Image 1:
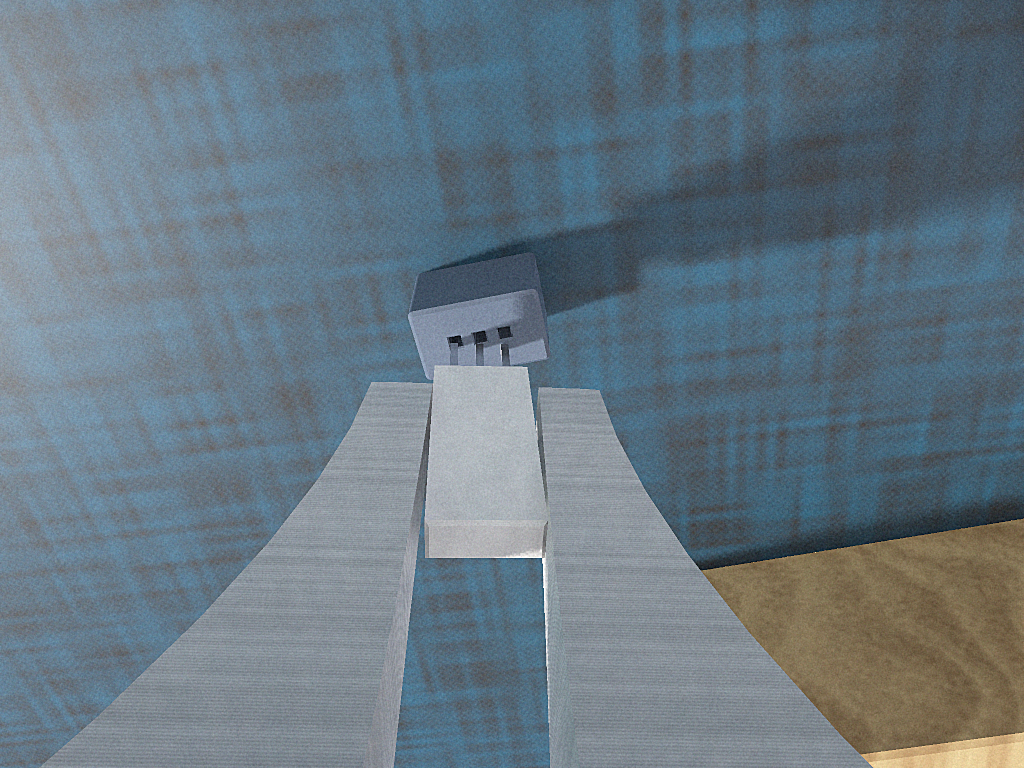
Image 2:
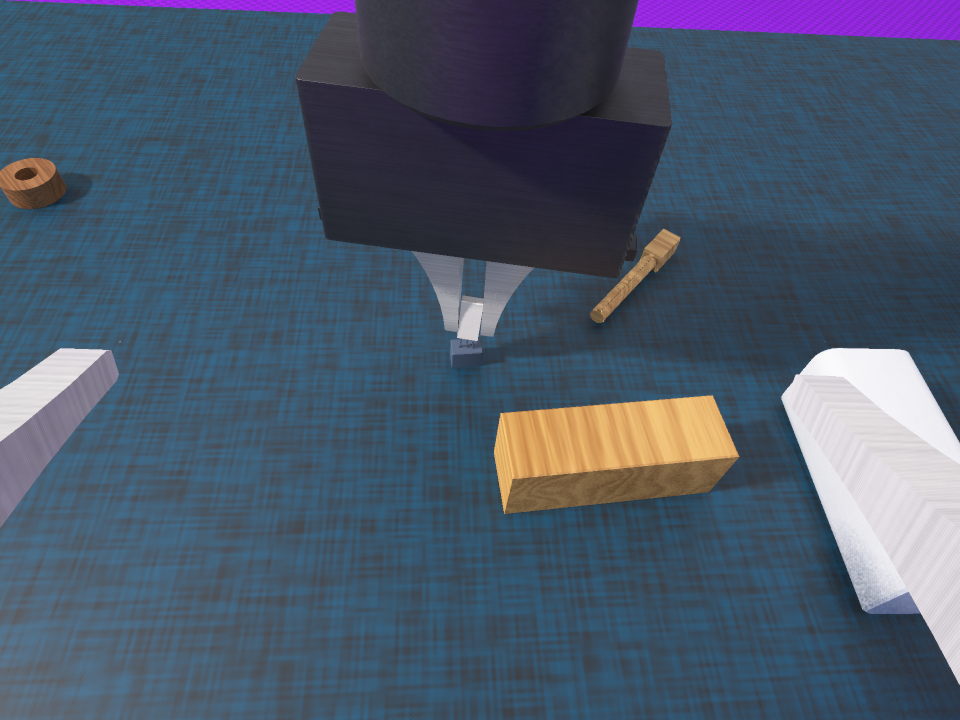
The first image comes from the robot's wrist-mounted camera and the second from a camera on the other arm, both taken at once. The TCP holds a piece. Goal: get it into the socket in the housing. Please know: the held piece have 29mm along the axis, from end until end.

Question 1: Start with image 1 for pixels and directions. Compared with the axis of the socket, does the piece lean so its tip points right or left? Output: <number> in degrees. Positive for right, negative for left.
-2.3

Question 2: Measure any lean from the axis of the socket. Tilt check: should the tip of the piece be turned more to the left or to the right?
right

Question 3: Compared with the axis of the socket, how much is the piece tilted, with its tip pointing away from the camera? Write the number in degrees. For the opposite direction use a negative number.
1.2

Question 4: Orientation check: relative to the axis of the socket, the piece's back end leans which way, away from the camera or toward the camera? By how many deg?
toward, 1.2 degrees

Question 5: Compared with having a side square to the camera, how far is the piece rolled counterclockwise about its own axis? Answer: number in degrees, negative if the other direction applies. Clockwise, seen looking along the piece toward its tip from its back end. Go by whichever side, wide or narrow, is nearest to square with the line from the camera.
-3.2

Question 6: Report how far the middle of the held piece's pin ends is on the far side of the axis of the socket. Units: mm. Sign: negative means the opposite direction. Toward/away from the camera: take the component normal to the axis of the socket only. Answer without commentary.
0.9

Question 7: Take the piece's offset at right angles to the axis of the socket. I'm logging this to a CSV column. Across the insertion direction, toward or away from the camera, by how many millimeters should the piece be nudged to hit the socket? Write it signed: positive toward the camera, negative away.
0.9

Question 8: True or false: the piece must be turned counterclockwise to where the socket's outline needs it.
True
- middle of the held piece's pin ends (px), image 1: (479, 346)
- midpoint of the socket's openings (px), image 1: (480, 337)
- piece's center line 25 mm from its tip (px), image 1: (484, 503)
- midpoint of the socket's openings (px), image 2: (466, 345)
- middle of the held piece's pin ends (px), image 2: (466, 347)
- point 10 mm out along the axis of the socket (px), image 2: (467, 330)
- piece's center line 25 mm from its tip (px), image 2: (471, 307)
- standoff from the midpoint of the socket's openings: 0.3 mm
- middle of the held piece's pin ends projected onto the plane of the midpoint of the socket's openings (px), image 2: (466, 347)
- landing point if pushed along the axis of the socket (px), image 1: (479, 345)

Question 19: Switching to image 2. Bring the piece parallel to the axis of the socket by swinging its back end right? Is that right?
no

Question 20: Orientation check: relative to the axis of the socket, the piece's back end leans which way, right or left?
right
